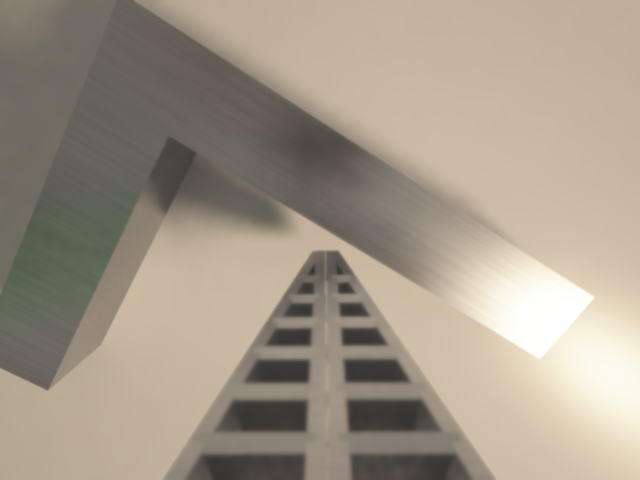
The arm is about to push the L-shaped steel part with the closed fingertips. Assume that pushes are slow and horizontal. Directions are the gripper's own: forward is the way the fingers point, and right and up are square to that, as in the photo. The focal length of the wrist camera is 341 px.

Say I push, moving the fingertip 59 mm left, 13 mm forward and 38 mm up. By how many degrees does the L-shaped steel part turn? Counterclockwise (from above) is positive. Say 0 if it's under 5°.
0

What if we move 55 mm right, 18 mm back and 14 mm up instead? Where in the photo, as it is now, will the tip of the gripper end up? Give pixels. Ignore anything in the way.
(551, 261)

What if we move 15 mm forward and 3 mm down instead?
(325, 243)
